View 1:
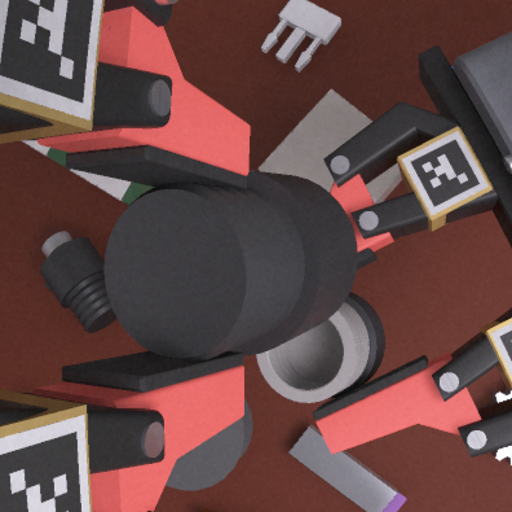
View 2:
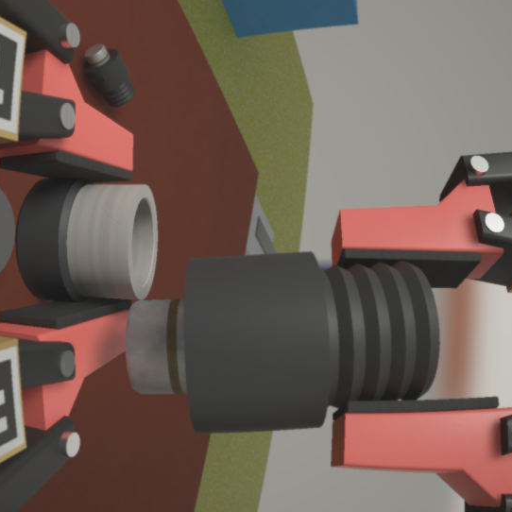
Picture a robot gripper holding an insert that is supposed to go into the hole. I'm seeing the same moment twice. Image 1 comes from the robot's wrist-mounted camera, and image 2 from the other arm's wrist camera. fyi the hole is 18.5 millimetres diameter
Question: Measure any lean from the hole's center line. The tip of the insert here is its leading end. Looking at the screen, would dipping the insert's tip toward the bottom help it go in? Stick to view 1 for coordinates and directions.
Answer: Yes
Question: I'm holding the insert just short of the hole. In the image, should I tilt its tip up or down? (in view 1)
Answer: Down
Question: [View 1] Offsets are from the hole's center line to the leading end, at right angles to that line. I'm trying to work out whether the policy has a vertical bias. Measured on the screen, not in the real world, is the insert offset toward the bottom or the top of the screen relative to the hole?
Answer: Top
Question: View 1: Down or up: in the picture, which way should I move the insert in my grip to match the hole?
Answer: down
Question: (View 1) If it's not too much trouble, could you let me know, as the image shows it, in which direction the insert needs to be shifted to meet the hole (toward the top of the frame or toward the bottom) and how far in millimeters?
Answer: Toward the bottom of the frame, 23 mm
